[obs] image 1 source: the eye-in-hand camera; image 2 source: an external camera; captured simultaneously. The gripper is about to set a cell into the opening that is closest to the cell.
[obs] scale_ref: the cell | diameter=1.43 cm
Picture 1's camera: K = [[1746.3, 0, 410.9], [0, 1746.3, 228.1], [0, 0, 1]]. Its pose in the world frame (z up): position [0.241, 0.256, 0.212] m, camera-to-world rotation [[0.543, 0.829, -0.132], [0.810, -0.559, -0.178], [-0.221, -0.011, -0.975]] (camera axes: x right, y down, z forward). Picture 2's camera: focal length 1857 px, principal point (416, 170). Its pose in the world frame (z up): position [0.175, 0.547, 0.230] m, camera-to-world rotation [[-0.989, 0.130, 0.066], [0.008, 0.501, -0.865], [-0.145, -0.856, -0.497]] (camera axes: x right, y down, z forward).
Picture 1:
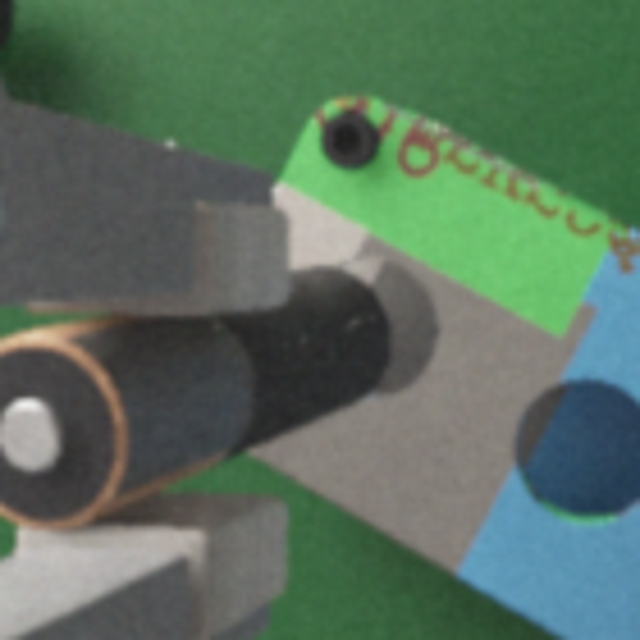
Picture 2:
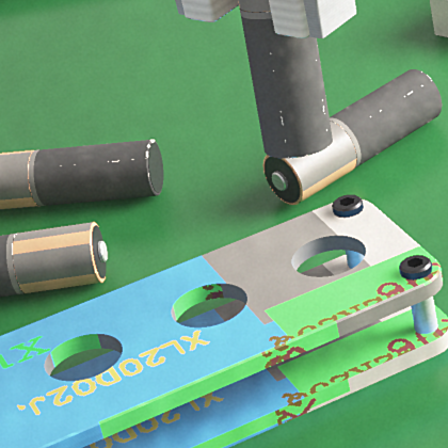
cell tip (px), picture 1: (325, 337)
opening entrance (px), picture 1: (368, 328)
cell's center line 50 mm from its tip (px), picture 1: (37, 434)
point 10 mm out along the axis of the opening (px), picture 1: (346, 332)
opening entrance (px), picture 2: (328, 255)
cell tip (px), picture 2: (298, 147)
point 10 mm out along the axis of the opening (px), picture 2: (321, 216)
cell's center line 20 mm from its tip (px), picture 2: (283, 55)
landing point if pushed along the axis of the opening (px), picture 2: (322, 263)
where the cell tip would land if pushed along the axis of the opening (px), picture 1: (393, 324)
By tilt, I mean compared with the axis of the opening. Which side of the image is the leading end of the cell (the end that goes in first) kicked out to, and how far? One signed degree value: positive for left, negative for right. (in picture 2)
2°
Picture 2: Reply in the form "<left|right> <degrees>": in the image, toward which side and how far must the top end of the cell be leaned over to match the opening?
left 2
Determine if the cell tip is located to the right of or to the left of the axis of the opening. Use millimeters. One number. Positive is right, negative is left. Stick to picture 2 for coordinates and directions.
-2
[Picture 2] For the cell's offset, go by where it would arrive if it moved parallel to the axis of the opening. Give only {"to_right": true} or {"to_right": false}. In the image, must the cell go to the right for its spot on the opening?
{"to_right": true}
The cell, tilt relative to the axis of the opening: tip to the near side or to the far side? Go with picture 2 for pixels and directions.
near side
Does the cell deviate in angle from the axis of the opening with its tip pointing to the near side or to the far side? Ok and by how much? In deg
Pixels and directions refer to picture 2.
near side, 10°
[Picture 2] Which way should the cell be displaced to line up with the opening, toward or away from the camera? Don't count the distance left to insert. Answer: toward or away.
away
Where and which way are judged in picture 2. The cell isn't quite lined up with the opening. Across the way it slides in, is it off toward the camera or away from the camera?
toward
